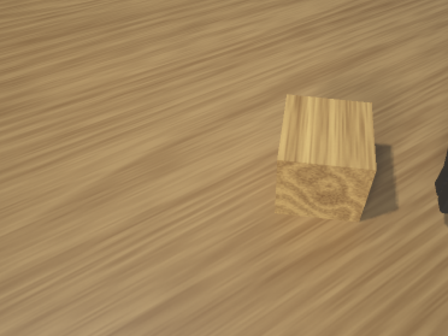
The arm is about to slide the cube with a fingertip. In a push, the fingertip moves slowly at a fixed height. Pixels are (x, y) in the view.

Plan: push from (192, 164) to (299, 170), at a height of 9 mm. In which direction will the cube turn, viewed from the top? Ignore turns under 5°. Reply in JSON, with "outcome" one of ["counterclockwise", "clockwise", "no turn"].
{"outcome": "no turn"}
